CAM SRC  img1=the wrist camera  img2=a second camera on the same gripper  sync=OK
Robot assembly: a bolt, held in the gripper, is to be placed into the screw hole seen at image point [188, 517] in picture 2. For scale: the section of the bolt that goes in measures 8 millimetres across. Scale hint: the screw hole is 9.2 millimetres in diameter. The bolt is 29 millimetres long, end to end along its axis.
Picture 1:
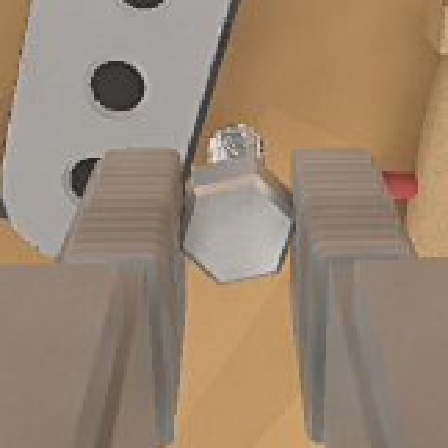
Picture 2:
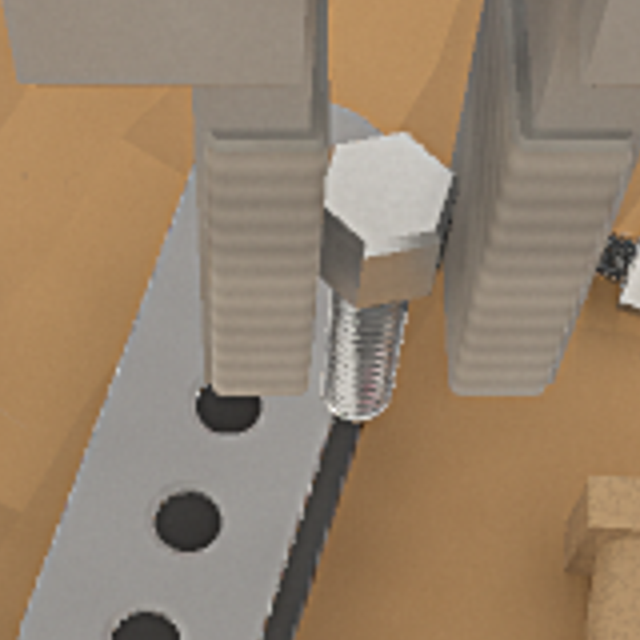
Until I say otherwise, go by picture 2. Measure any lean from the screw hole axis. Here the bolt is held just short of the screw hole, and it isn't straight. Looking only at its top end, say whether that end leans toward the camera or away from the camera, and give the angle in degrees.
Away from the camera, 3°
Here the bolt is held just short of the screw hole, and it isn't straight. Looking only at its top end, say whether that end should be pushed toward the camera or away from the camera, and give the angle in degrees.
Toward the camera, 3°
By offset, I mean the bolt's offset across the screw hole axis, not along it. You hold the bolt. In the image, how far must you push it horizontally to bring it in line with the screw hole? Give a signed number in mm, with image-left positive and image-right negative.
+19.9 mm
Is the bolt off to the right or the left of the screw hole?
It's off to the right.
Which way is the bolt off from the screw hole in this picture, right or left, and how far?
Right, 19.9 mm
